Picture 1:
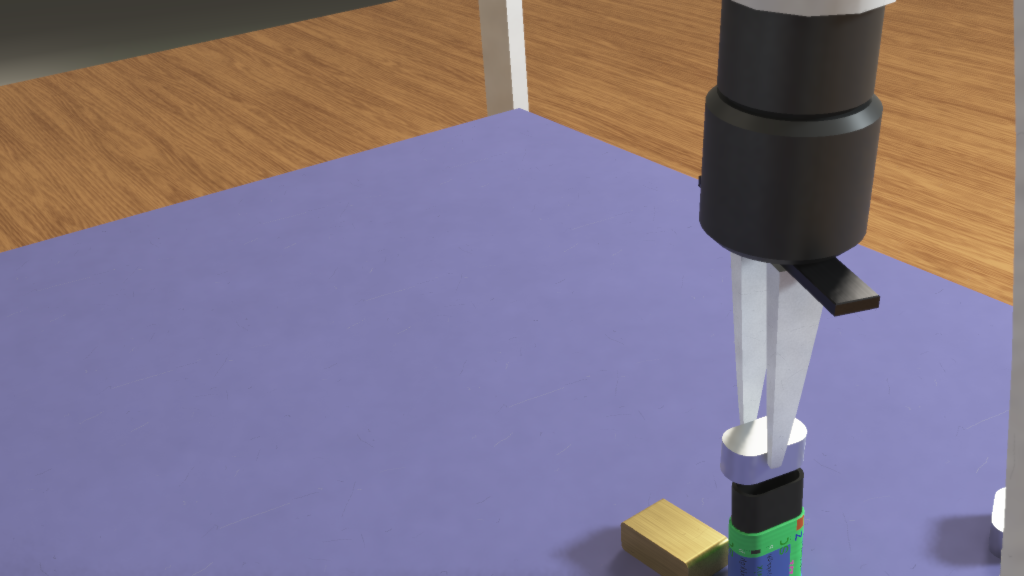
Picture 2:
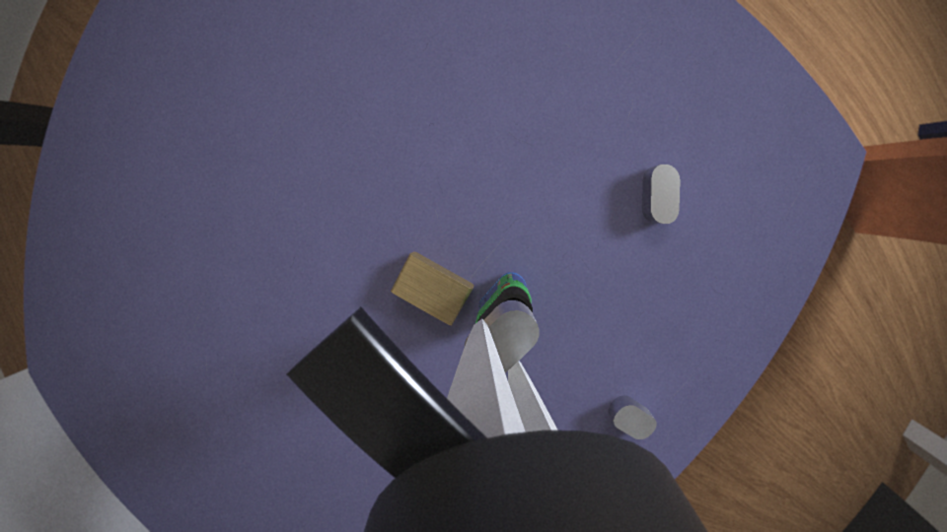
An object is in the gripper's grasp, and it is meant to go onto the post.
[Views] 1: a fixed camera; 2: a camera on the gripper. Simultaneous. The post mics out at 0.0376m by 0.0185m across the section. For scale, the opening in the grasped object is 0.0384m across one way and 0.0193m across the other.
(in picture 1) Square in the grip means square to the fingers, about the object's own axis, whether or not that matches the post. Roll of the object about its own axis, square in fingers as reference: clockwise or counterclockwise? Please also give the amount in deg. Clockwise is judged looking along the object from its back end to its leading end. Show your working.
Across its leading end, its midline runs from [724, 476] to [797, 451]
Square in the fingers, that would run from [721, 472] to [801, 454]
So it's rolled about 8° counterclockwise
So: 8 deg counterclockwise
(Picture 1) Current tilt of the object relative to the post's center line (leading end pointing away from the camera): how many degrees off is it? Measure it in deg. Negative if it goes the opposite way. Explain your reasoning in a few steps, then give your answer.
If it were straight, the object would be seen about 55° from end-on
It's seen about 52° from end-on
Its back end leans 55 - 52 = 3° toward the camera, so its leading end points away from the camera
So: 3
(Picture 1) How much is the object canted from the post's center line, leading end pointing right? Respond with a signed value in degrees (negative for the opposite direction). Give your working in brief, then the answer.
Leading end at [761, 463]
10 mm back along its center line: [763, 447]
If it were straight, that would be at [762, 446]
The difference has a component of 1.1 px right
At about 2.15 px/mm, that's 1.1 / 2.15 = 0.5 mm
Its back end leans asin(0.5 / 10) = 3° that way, so its leading end points left
So: -3
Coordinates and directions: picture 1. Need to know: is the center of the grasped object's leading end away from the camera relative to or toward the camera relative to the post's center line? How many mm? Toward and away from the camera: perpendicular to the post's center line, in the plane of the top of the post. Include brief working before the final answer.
Picture 1: leading end at [761, 463], post at [767, 478]
Picture 2: leading end at [498, 334], post at [503, 323]
Let g be the gap along the axis, d the offset away from picture 1's camera, and s the offset to the right in picture 1
s ≈ -3.1 mm
In picture 1 it looks 7.0 mm out along the axis: 0.81 g + 0.58 d = 7.0
In picture 2 it looks 5.6 mm out along the axis: 0.29 g - 0.95 d - 0.12 s = 5.6
Solving: g = 10.3 mm, d = -2.4 mm
So: 2.4 mm toward
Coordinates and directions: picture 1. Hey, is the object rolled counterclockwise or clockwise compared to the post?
clockwise
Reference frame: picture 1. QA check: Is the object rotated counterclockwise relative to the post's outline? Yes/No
No
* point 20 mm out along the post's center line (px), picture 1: [769, 444]
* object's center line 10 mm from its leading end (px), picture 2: [500, 341]
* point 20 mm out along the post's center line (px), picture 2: [504, 335]
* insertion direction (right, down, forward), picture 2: [0.06, -0.14, 0.99]
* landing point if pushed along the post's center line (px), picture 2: [498, 328]
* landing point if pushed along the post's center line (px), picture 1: [761, 481]
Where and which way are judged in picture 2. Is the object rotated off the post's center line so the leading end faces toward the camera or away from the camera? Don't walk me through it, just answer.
toward
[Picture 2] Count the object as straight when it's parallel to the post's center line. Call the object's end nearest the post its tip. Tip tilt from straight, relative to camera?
3° toward the camera.
